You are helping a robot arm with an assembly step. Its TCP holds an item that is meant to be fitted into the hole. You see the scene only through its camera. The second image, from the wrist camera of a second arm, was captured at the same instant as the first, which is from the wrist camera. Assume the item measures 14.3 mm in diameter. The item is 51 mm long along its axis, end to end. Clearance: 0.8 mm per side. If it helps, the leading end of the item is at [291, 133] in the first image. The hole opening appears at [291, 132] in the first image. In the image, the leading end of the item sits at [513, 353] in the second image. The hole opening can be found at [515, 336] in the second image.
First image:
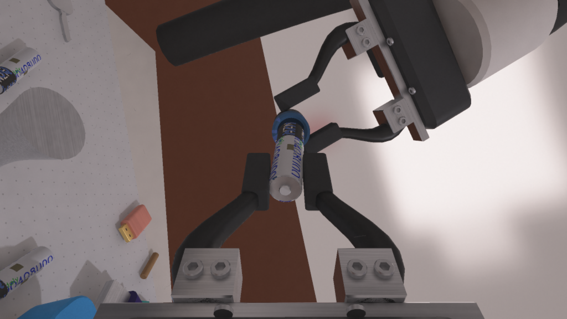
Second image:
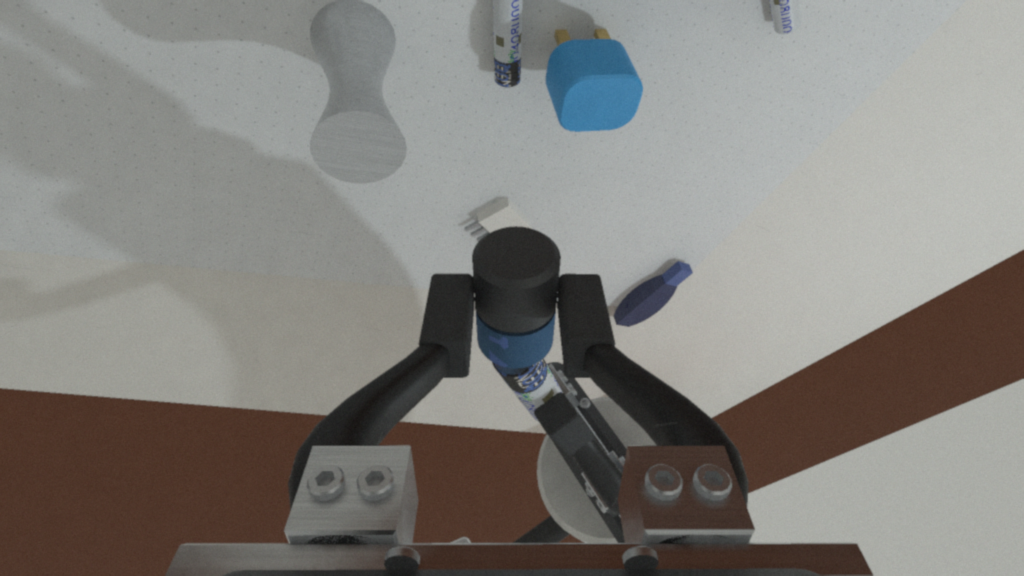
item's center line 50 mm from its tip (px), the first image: [285, 189]
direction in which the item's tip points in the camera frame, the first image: [0.07, -0.52, 0.85]
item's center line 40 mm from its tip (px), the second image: [541, 396]
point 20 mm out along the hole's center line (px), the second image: [514, 375]
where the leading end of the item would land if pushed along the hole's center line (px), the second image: [514, 336]
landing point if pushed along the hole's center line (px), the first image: [290, 131]

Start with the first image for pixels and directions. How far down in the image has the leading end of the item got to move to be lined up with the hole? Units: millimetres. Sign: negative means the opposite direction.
+0.2

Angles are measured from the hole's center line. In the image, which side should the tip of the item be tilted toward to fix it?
Left

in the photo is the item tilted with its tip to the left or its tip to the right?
right

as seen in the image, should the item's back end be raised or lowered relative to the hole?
it should be raised.

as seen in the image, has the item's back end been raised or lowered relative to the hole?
it's been lowered.

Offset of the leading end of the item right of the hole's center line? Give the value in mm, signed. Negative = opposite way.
-0.2

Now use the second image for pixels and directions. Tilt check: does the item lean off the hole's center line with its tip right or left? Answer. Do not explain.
left

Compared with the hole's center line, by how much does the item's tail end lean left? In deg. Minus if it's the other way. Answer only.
-15

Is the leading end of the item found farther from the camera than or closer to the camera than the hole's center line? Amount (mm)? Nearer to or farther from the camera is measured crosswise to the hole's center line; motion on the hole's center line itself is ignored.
farther, 0.1 mm
